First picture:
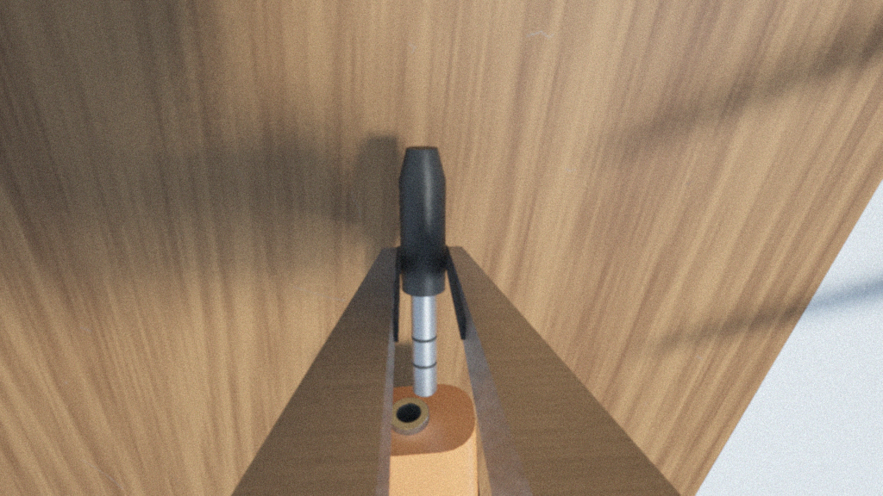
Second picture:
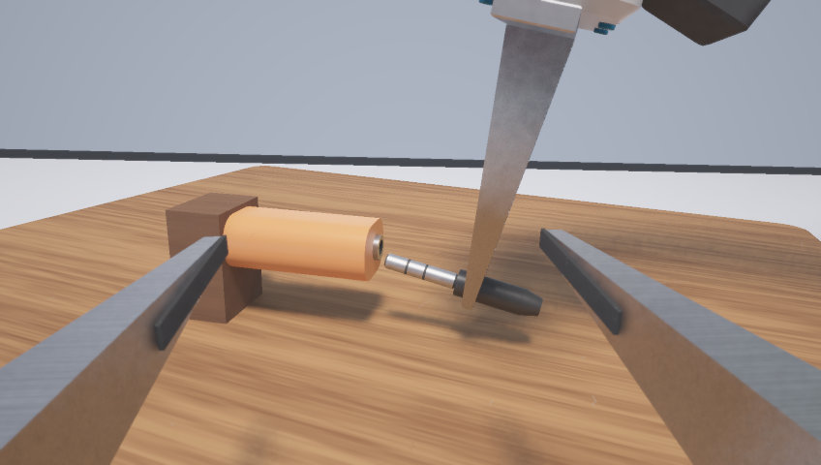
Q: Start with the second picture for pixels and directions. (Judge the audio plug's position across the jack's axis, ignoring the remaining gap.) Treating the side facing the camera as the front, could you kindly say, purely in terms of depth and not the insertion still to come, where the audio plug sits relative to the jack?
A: In front of it

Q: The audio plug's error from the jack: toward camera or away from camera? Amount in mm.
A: Toward camera, 3 mm.

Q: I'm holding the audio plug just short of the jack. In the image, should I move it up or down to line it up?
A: up

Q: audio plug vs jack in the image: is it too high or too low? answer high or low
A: low

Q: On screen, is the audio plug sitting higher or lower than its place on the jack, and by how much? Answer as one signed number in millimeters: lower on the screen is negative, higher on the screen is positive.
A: -5 mm

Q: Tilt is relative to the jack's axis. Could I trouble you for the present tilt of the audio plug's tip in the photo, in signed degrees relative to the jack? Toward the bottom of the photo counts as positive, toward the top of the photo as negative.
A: -10.8°

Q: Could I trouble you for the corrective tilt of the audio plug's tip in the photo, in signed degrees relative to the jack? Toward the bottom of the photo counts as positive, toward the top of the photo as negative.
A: +10.8°
